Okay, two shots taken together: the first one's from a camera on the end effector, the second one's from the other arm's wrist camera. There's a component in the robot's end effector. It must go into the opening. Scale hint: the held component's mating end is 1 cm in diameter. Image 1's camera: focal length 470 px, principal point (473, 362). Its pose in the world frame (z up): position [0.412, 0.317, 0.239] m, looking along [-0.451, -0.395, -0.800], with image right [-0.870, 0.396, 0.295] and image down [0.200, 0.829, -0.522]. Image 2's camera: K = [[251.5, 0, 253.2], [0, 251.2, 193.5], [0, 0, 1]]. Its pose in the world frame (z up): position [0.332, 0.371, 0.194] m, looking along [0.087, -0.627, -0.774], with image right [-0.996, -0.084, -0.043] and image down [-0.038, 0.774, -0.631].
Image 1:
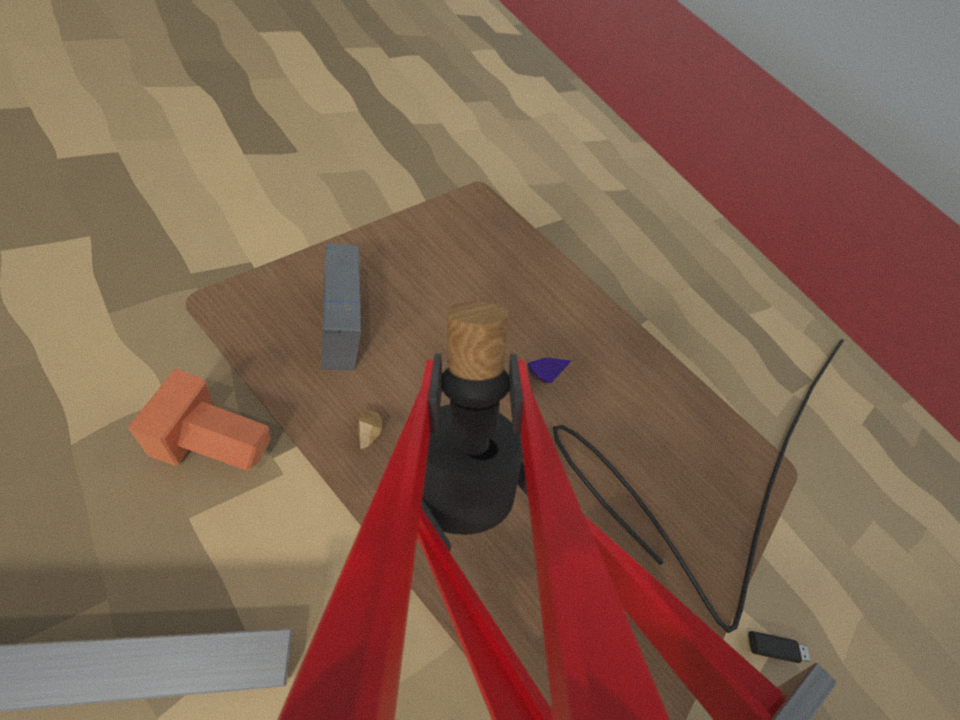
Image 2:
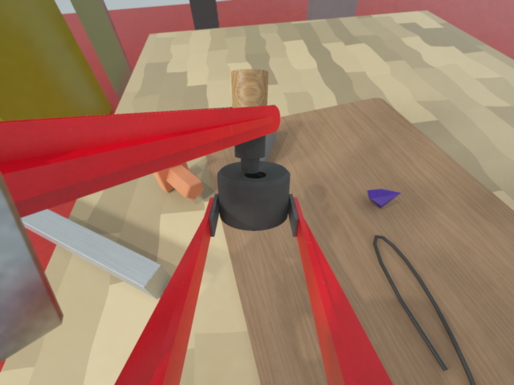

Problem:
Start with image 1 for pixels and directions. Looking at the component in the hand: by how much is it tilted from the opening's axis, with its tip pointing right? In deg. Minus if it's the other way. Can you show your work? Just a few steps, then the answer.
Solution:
Tip at (473, 446)
30 mm back along its center line: (475, 367)
If it were straight, that would be at (481, 372)
The difference has a component of 6.3 px left
At about 3.27 px/mm, that's 6.3 / 3.27 = 1.9 mm
Its back end leans asin(1.9 / 30) = 4° that way, so its tip points right
=> 4
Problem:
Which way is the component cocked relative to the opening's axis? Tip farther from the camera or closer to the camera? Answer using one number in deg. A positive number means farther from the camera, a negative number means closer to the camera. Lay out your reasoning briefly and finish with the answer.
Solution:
If it were straight, the component would be seen about 48° from end-on
It's seen about 52° from end-on
Its back end leans 52 - 48 = 4° farther from the camera, so its tip points closer to the camera
=> -4
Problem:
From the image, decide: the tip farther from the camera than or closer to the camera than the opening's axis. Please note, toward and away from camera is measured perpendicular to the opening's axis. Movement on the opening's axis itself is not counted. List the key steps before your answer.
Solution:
Image 1: tip at (473, 446), opening at (481, 448)
Image 2: tip at (250, 171), opening at (255, 174)
Let g be the gap along the axis, d the offset away from image 1's camera, and s the offset to the right in image 1
s ≈ -2.7 mm
In image 1 it looks 0.3 mm out along the axis: 0.74 g + 0.67 d + 0.01 s = 0.3
In image 2 it looks -2.8 mm across the axis (right is positive): 0.63 d + 0.78 s = -2.8
Solving: g = 1.4 mm, d = -1.1 mm
=> closer
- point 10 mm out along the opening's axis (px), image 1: (484, 425)
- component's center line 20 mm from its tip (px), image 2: (250, 133)
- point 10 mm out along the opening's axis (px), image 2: (255, 156)
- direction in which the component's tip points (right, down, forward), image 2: [0.00, 0.95, 0.31]
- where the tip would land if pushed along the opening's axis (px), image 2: (250, 174)
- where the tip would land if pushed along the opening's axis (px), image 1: (473, 449)
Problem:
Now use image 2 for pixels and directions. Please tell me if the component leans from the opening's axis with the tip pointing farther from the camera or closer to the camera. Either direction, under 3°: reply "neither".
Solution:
closer
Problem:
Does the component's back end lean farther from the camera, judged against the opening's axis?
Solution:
yes
